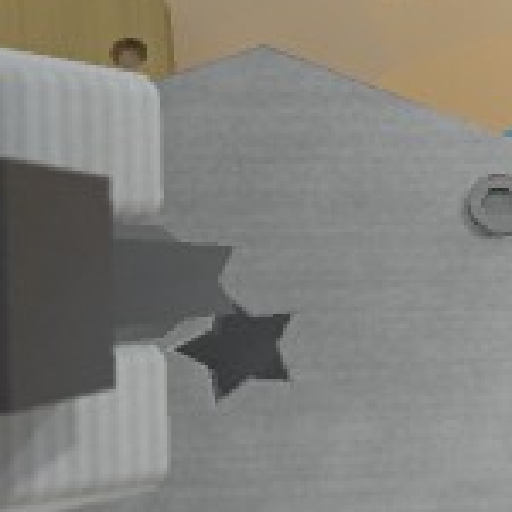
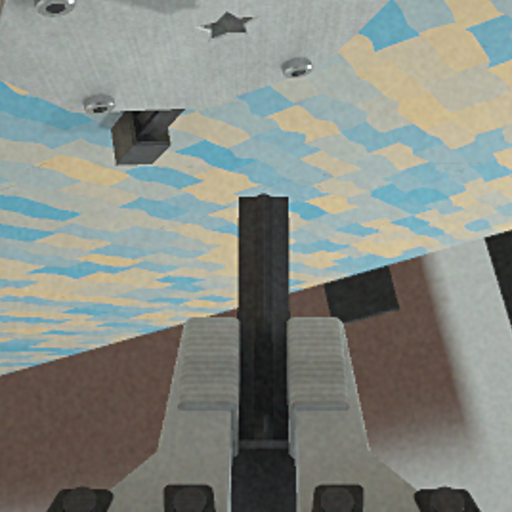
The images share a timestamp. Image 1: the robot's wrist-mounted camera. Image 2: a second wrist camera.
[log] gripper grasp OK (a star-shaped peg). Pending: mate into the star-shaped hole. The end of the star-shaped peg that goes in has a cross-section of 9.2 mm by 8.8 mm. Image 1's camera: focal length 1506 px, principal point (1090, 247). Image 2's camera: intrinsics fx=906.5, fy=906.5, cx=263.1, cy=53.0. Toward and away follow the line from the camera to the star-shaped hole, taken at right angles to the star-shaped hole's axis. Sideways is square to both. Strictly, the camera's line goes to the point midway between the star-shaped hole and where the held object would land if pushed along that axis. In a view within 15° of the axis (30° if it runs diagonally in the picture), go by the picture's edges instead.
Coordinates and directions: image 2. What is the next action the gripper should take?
Tilt the star-shaped peg's back end 12° right, pivoting on its tip. Move the star-shaped peg 4.3 mm towards the camera. Then guide it straight in.

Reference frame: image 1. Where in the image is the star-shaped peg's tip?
(182, 281)

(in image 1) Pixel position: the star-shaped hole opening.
(237, 347)

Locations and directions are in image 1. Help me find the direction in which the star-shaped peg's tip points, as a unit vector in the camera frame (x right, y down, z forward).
[-0.31, 0.01, 0.95]

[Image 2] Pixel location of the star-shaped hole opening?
(227, 26)

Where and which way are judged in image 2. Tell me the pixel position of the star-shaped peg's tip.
(263, 198)

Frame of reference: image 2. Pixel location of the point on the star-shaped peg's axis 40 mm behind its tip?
(263, 432)

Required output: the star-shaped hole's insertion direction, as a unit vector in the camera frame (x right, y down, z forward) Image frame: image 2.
[-0.20, -0.90, 0.40]

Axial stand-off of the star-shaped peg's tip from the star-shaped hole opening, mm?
34.0 mm

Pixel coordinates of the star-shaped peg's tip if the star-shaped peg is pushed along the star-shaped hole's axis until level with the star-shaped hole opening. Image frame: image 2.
(229, 35)

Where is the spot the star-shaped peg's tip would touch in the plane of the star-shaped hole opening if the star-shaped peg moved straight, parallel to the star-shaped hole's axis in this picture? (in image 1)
(283, 343)
